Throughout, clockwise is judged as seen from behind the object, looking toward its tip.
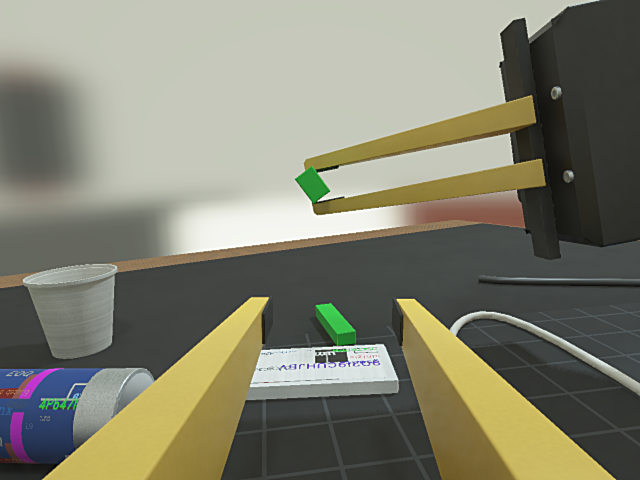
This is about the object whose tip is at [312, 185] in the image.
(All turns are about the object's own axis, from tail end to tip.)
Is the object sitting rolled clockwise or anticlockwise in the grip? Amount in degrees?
Clockwise, 25°

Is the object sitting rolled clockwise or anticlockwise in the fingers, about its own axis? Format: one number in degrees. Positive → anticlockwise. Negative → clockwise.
-25
